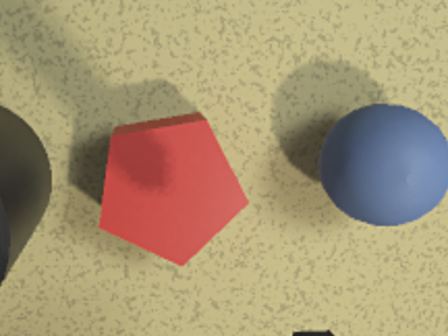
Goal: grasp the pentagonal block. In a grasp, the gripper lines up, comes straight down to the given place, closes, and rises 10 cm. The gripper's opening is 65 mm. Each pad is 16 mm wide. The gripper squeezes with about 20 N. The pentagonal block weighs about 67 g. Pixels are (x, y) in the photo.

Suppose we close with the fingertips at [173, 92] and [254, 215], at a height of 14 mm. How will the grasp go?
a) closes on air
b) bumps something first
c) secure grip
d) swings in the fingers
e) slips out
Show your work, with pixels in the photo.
Way in: clear.
The fingers overlap it by 14 mm from their tips.
Width at the pads: 46 mm
Once gripped, the pads press on it about 20° from head-on.
Weight: about 67 g
Center of mass: [168, 183], 23 mm horizontally from the middle of where it's gripped
The pads can hold that.
Answer: c
